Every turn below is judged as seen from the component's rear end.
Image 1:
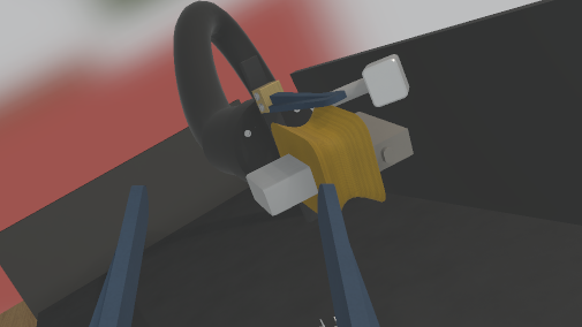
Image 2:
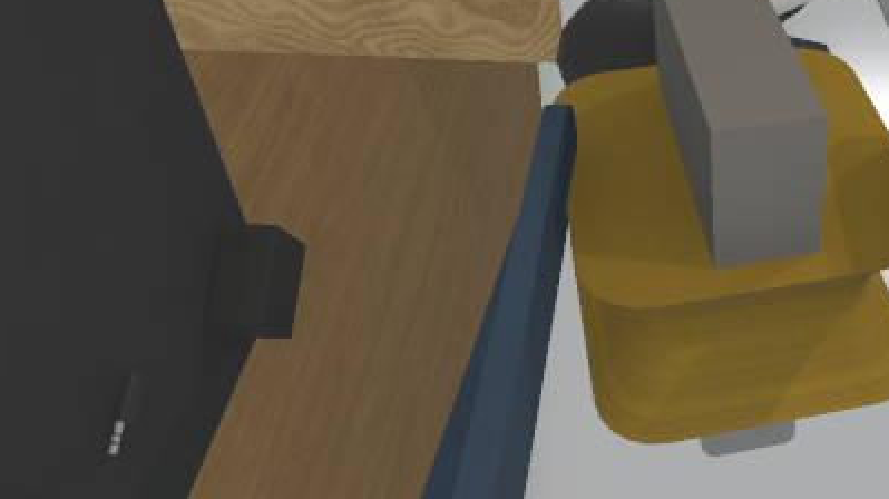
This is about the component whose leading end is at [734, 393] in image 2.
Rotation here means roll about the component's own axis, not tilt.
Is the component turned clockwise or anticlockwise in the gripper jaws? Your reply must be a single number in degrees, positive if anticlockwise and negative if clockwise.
12.7
